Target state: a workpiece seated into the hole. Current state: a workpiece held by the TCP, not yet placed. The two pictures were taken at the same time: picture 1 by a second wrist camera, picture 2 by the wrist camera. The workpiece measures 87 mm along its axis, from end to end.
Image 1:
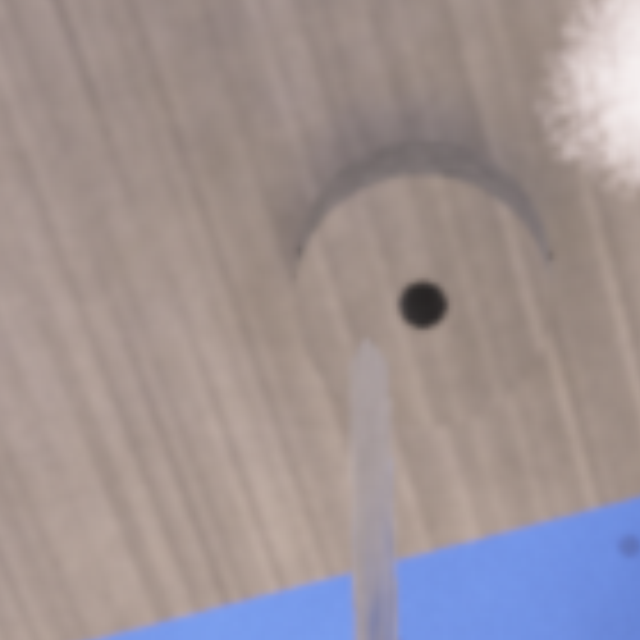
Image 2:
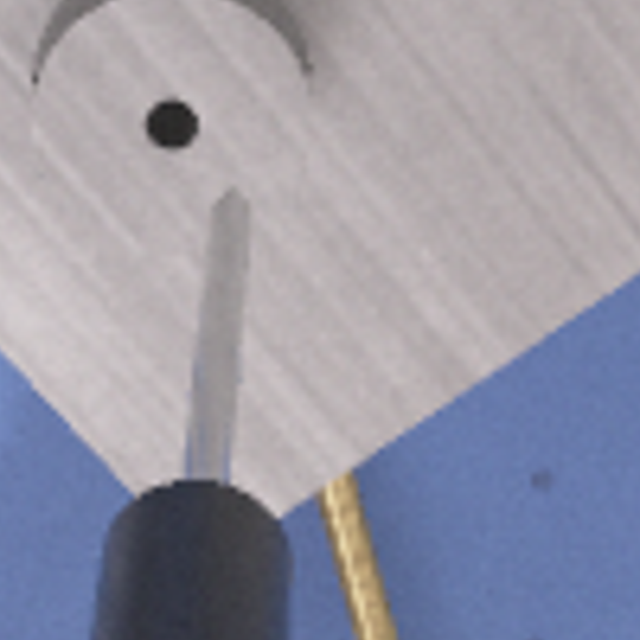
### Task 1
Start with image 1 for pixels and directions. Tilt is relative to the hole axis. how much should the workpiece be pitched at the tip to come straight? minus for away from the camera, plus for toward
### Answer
-3°
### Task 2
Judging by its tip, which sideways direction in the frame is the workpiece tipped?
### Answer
Left
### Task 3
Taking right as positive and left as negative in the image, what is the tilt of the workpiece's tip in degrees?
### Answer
-2°
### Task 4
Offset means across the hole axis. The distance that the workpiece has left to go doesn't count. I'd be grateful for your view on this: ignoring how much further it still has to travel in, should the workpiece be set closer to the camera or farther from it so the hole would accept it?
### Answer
farther
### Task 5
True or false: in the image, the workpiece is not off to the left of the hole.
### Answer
False
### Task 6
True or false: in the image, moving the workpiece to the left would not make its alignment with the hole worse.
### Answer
False
